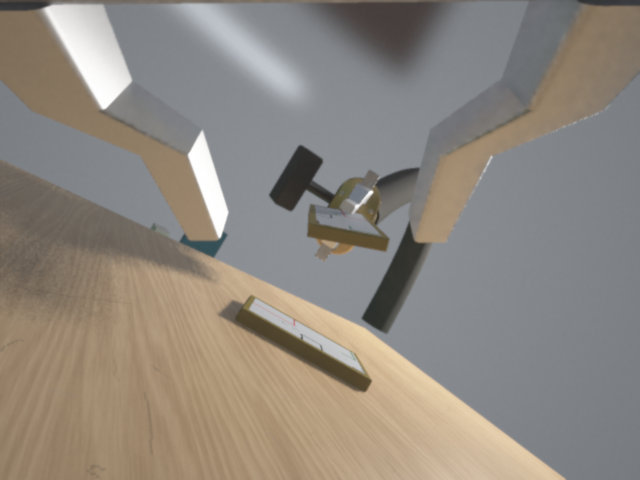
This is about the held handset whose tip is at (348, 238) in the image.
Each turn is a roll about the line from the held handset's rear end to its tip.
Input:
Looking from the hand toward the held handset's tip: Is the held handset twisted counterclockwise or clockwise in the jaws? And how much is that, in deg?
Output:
20 deg clockwise
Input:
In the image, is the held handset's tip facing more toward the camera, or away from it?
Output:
Toward
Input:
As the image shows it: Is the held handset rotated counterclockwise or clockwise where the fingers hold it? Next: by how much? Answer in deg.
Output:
20 deg counterclockwise
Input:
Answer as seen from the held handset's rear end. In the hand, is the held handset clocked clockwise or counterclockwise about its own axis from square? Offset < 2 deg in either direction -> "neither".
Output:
Clockwise
